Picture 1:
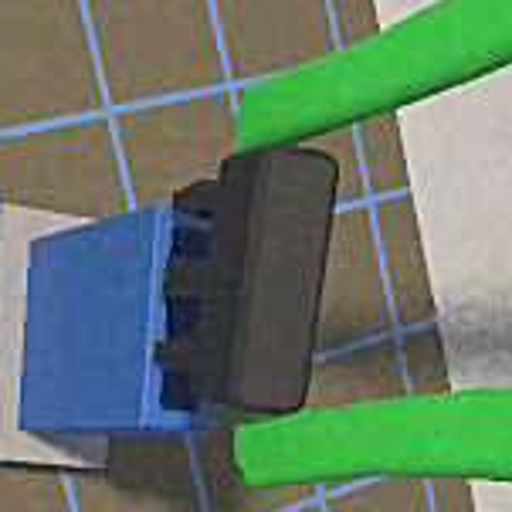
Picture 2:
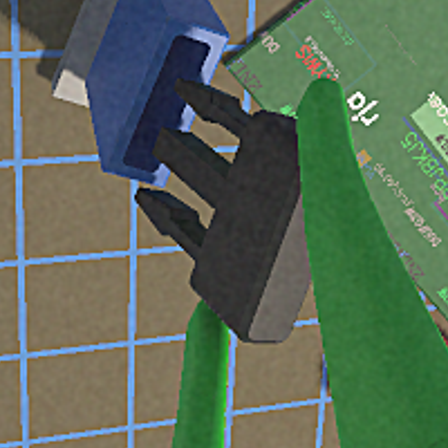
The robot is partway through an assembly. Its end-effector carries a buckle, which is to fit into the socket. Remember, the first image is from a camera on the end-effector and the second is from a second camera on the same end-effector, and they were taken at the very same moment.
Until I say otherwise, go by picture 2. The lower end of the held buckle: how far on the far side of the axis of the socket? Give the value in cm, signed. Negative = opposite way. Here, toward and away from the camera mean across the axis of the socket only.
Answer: 0.5

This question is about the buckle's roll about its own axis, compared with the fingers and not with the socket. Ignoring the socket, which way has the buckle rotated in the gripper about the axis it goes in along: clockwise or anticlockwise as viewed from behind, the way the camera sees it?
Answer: clockwise

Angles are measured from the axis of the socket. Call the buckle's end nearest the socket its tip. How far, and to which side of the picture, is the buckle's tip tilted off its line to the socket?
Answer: 17° to the left

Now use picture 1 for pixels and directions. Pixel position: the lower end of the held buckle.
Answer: (184, 279)

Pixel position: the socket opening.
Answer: (186, 320)

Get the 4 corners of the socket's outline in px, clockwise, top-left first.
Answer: (172, 224), (213, 231), (199, 414), (159, 409)

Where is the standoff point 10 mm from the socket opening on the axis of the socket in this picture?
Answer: (228, 314)

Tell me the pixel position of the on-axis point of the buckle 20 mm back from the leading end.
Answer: (233, 281)

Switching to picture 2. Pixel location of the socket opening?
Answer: (166, 104)

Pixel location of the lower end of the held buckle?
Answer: (170, 142)

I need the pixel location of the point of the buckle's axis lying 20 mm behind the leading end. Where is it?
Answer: (232, 193)

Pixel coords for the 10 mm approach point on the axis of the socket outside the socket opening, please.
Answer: (176, 132)

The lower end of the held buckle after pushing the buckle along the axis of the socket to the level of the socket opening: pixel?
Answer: (168, 134)

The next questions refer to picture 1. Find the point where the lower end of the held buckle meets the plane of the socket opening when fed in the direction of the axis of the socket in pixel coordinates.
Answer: (173, 281)
